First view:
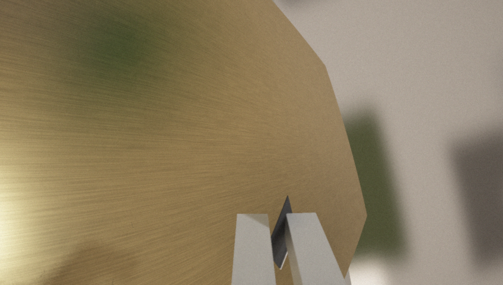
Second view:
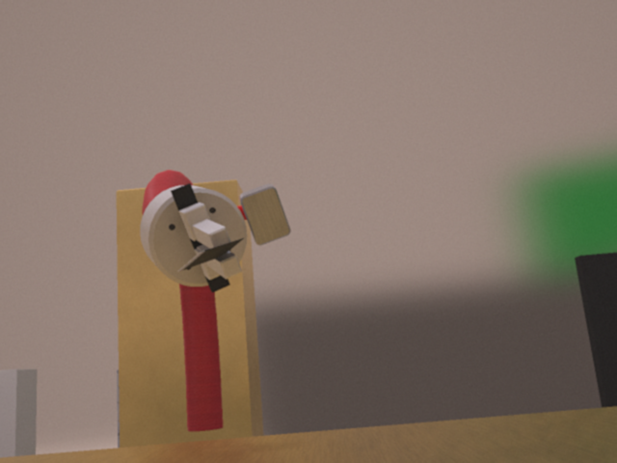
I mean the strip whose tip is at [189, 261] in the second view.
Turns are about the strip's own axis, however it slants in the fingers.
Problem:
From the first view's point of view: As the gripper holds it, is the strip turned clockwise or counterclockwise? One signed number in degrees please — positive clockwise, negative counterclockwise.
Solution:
+23
